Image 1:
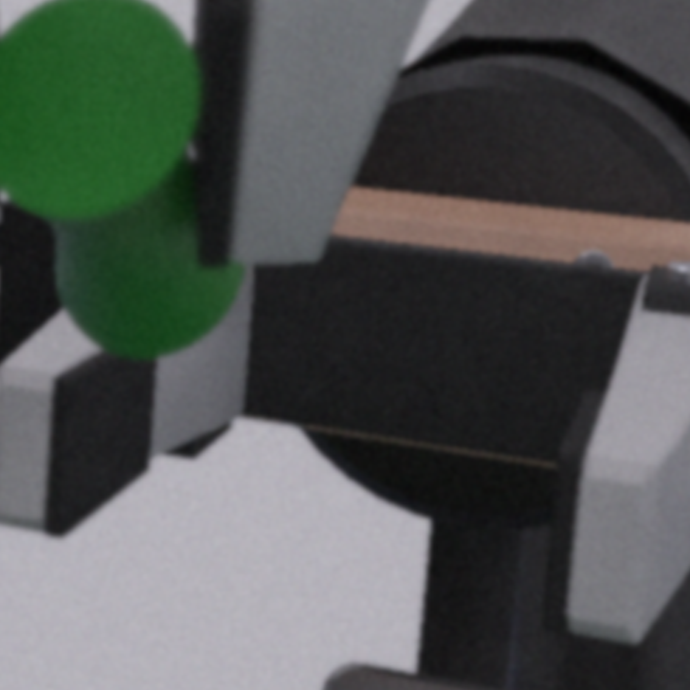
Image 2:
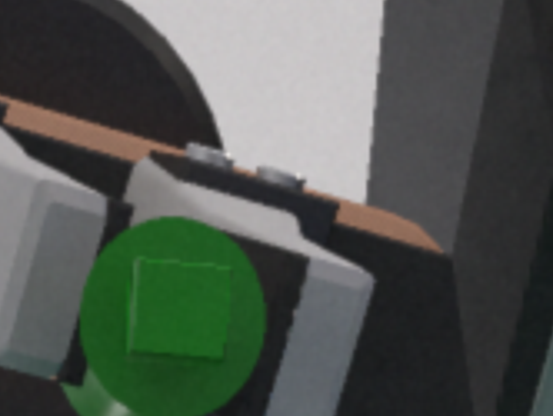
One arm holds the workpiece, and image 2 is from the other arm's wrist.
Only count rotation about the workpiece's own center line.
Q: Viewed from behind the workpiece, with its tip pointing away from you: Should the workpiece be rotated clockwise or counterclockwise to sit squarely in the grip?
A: Counterclockwise

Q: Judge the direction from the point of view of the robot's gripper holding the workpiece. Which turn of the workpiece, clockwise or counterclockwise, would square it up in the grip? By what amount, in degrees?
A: Counterclockwise, 9°

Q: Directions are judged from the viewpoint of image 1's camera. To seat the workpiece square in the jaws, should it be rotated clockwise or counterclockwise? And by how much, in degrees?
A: Counterclockwise, 9°

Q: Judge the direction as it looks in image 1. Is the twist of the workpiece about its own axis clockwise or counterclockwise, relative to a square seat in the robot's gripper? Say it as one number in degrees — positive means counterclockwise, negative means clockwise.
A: -9
